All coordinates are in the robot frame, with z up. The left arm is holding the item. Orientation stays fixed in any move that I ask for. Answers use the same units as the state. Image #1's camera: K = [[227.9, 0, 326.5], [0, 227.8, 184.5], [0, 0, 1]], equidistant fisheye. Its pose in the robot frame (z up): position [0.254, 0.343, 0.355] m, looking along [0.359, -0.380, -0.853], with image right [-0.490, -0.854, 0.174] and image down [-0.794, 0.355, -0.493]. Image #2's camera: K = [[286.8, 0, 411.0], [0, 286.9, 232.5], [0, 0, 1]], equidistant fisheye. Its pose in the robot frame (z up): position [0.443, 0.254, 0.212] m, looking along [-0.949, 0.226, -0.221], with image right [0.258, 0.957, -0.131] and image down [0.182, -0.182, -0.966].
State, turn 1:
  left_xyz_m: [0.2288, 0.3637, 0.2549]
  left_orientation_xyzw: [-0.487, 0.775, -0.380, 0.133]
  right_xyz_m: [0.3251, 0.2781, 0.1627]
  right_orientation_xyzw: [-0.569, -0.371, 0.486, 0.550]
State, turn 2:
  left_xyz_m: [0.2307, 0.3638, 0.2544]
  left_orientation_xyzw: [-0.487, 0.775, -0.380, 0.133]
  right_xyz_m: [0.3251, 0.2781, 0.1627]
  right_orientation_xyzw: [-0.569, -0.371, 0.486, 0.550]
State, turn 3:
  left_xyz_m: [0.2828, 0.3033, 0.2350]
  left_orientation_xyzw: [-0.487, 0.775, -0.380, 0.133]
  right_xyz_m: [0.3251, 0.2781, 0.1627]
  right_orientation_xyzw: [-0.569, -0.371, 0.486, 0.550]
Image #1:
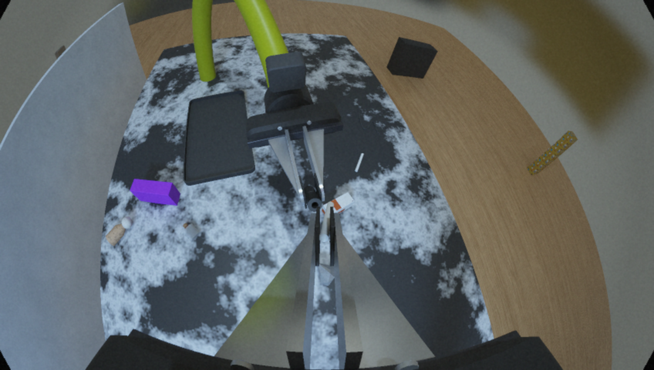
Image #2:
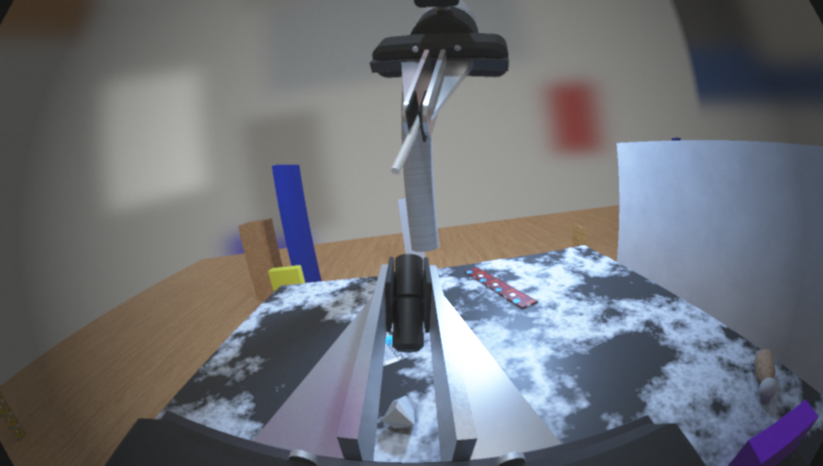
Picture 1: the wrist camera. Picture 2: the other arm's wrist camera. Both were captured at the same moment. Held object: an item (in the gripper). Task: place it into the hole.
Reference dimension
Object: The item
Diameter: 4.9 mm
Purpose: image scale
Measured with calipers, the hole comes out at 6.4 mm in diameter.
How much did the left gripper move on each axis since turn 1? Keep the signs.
[0.0540, -0.0604, -0.0199]
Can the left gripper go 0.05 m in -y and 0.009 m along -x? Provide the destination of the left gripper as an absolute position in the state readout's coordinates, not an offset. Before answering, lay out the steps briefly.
Now at [0.2828, 0.3033, 0.2350]
Move by [-0.0090, -0.0500, 0.0000]
x: 0.2828 - 0.0090 = 0.2738
y: 0.3033 - 0.0500 = 0.2533
z: 0.2350 + 0.0000 = 0.2350
Answer: [0.2738, 0.2533, 0.2350]
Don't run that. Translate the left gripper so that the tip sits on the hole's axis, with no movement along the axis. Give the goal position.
[0.2738, 0.3115, 0.2231]
